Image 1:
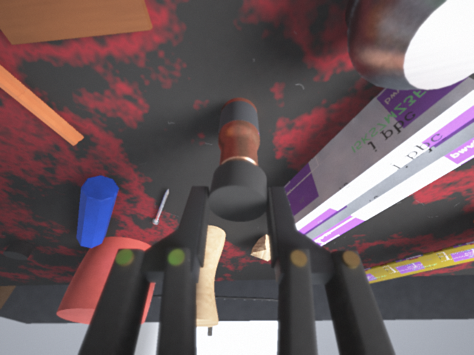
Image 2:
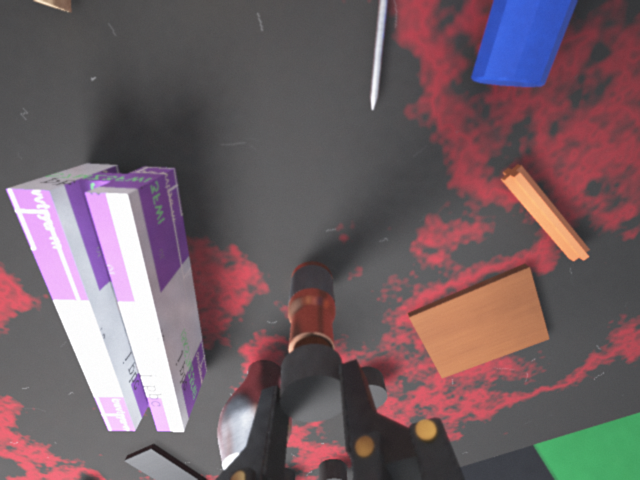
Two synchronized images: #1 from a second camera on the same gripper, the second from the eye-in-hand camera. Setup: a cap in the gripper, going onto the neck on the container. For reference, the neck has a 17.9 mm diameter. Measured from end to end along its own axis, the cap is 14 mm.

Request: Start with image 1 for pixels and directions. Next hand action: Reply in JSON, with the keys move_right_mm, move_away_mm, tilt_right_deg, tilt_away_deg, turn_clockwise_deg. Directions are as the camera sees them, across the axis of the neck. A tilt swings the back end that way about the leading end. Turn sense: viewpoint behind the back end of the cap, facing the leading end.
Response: {"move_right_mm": -0.5, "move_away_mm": 1.5, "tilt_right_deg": 4, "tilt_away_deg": 0, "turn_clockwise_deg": 0}
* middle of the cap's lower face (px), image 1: [239, 179]
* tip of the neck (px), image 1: [238, 172]
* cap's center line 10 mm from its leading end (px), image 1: [237, 198]
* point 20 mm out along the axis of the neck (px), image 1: [238, 208]
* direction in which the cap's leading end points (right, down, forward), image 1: [0.08, -0.72, 0.69]
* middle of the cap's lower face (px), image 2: [312, 366]
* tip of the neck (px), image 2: [311, 350]
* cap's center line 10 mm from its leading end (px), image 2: [314, 390]
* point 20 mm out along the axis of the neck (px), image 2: [311, 397]
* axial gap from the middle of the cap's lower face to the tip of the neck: 6 mm
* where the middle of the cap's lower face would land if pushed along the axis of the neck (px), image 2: [312, 353]
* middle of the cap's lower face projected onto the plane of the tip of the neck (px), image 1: [239, 169]
